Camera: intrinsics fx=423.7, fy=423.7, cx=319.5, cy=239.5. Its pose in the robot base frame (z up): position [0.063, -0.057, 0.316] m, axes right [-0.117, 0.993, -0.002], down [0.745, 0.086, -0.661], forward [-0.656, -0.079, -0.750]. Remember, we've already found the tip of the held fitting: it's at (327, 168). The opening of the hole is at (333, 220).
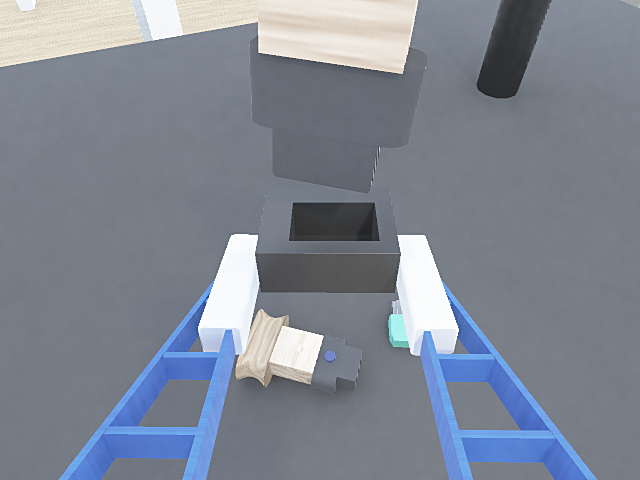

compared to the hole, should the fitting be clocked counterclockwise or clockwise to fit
counterclockwise
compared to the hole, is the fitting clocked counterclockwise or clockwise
clockwise
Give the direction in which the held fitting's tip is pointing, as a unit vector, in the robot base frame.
[0.16, -0.05, -0.99]
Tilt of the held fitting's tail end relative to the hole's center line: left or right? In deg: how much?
right, 4.6°
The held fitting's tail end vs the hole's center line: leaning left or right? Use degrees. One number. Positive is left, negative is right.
-4.6
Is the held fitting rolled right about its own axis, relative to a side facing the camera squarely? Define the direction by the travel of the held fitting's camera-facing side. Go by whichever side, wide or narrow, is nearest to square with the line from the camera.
no
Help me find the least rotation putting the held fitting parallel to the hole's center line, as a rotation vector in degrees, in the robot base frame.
[4, 2, 1]
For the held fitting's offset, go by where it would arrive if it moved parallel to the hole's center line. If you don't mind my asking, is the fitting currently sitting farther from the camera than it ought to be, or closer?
farther
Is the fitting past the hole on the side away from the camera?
Yes
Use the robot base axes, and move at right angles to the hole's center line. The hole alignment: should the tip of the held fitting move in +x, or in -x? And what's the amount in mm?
+x, 1 mm
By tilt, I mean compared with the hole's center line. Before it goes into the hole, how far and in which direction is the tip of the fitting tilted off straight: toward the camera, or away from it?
1.9° toward the camera
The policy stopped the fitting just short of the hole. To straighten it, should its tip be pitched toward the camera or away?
Its tip should be pitched away from the camera.
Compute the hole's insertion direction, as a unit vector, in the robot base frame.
[0.12, 0.02, -0.99]
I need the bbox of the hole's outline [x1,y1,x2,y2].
[288, 202, 379, 241]
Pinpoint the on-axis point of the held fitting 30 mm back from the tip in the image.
(338, 54)
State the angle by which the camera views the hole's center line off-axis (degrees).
50.8°
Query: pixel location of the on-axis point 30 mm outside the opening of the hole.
(335, 128)
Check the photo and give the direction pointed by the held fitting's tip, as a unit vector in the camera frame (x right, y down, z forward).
[-0.07, 0.76, 0.64]
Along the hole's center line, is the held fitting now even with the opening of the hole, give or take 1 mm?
no
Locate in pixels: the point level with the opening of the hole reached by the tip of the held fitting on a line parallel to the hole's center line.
(327, 218)
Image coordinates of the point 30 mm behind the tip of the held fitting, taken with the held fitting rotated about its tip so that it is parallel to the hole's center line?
(327, 55)
